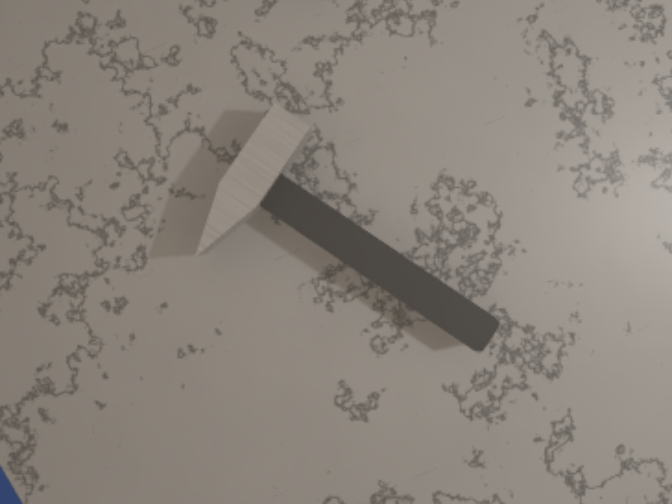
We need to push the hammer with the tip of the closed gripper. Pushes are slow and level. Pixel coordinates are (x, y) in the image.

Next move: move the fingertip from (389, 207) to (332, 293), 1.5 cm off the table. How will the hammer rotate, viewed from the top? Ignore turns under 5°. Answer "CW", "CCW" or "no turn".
CW
